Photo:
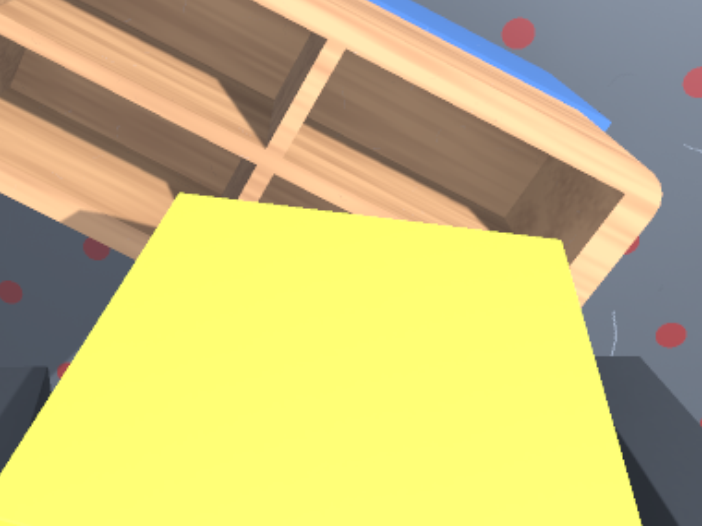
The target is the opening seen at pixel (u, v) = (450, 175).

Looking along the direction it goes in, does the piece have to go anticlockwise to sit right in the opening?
No
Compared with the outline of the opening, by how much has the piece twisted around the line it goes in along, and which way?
Anticlockwise, 27°.
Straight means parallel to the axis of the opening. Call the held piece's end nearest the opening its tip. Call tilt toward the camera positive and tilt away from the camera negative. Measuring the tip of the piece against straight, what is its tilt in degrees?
+4°
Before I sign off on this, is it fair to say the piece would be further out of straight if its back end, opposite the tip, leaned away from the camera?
Yes
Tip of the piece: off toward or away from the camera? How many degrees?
Toward, 4°
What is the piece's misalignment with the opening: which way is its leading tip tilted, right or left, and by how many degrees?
Right, 11 degrees
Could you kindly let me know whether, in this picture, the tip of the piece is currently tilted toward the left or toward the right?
The tip is tilted toward the right.
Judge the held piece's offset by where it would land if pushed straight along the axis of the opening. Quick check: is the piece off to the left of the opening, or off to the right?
It's off to the left.
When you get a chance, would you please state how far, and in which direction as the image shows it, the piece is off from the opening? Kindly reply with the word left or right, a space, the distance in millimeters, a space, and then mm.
left 20.4 mm
